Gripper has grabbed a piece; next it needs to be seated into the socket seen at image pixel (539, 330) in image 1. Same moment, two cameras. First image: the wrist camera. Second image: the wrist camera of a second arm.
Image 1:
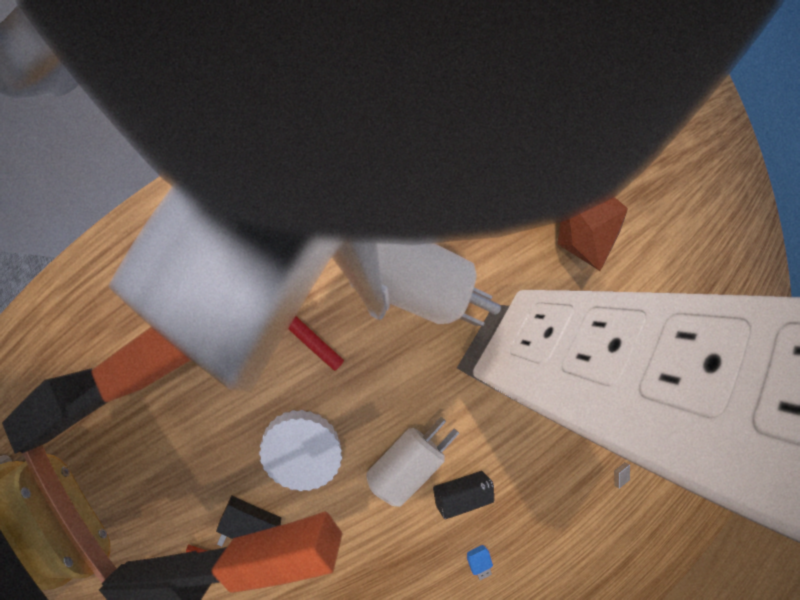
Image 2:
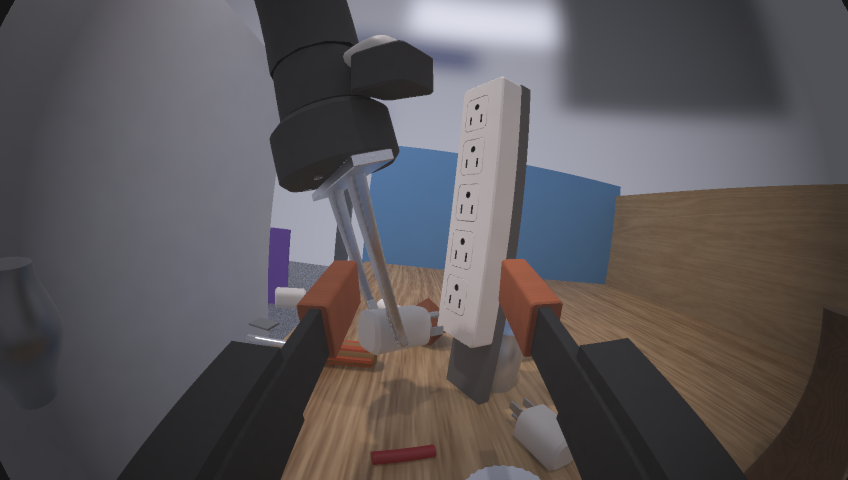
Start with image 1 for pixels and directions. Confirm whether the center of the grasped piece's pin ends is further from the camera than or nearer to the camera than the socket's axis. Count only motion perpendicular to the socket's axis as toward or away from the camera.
further
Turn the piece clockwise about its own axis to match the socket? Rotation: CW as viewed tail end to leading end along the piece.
yes
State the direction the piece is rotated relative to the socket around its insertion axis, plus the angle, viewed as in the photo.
counterclockwise, 9°
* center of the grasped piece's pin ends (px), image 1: (490, 310)
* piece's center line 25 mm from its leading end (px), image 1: (442, 288)
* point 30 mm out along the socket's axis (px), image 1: (486, 290)
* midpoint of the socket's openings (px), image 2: (455, 294)
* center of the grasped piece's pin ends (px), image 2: (437, 321)
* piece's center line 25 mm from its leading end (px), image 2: (411, 325)
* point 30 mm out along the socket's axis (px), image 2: (422, 296)
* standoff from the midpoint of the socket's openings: 14 mm
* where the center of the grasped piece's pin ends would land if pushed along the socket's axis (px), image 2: (452, 320)
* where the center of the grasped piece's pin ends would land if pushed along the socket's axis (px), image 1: (513, 326)
